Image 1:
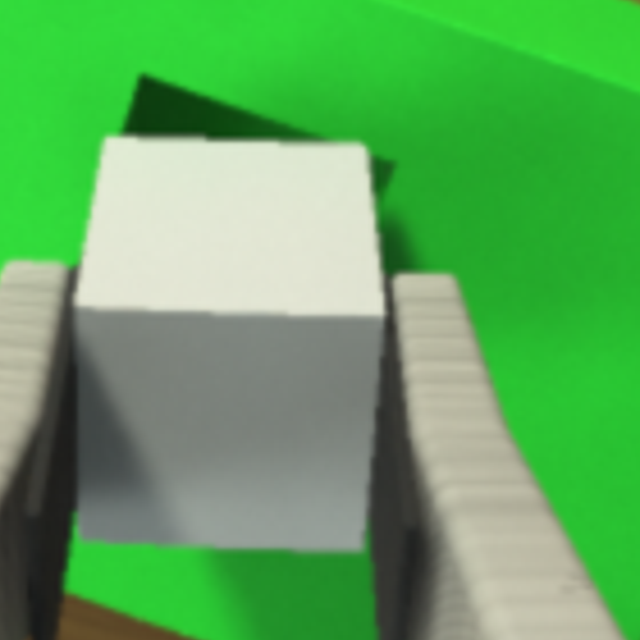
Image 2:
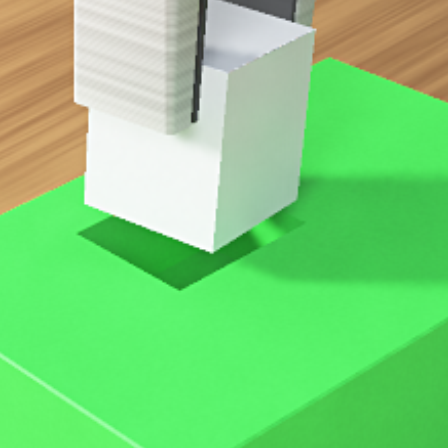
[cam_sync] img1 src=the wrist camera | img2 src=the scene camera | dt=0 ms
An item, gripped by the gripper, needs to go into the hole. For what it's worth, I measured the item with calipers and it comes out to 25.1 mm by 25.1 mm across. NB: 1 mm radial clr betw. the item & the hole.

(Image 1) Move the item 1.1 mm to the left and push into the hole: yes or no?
No. Tilt the item's back end 10° to the left and 4° nearer to the camera, pivoting on its leading end. Twist it 16° clockwise, as seen from its back end. Then make that move, and slide it straight in.
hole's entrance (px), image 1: [227, 235]
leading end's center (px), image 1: [231, 253]
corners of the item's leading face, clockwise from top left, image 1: [105, 136], [365, 144], [350, 360], [106, 352]
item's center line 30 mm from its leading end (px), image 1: [225, 432]
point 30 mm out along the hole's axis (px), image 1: [170, 368]
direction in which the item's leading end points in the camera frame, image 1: [0.04, -0.35, 0.93]
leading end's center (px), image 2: [191, 202]
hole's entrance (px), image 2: [190, 228]
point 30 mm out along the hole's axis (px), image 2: [170, 64]
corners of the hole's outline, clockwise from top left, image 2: [75, 233], [200, 171], [306, 222], [179, 291]
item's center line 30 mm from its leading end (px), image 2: [205, 32]
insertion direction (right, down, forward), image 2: [0.10, 0.87, 0.48]
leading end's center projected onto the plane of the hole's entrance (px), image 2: [194, 224]
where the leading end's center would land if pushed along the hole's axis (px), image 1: [238, 236]
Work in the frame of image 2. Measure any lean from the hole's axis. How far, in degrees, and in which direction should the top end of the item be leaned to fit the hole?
10° to the left
